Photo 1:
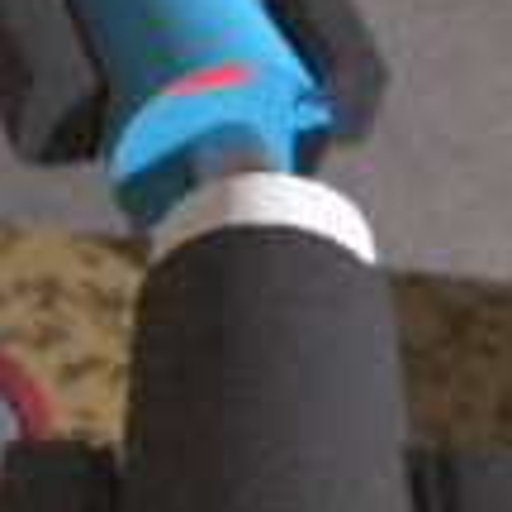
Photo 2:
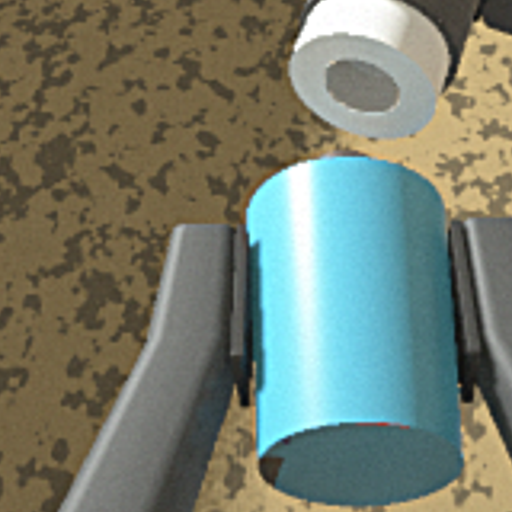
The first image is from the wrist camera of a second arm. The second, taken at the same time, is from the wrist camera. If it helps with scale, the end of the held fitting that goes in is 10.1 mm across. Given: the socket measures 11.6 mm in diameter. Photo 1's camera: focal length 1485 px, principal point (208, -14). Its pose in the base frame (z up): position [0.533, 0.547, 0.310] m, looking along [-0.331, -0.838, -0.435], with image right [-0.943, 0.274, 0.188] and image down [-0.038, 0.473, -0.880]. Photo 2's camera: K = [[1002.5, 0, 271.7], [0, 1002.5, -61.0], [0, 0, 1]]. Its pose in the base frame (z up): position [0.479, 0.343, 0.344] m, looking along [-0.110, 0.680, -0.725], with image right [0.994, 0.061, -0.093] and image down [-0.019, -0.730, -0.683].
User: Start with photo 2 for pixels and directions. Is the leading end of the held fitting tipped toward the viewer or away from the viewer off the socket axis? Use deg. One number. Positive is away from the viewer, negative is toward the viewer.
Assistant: 4
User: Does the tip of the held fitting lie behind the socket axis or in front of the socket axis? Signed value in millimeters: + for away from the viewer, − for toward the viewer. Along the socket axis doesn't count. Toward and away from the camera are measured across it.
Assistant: 3.0
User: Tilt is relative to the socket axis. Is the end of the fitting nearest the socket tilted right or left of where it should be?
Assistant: left
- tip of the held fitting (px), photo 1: (244, 199)
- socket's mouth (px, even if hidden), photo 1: (261, 258)
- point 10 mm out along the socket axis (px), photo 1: (260, 195)
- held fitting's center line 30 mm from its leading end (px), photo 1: (167, 42)
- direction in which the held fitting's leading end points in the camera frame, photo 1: [0.31, 0.56, -0.77]
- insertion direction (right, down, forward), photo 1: [-0.02, 0.54, -0.84]
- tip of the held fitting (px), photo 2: (343, 170)
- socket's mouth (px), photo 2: (361, 87)
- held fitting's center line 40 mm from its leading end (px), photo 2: (359, 460)
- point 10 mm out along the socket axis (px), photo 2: (341, 138)
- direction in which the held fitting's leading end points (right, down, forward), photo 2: [0.01, -0.65, 0.76]
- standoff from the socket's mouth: 12.9 mm
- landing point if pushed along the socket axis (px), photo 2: (368, 104)
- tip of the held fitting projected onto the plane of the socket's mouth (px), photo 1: (244, 280)
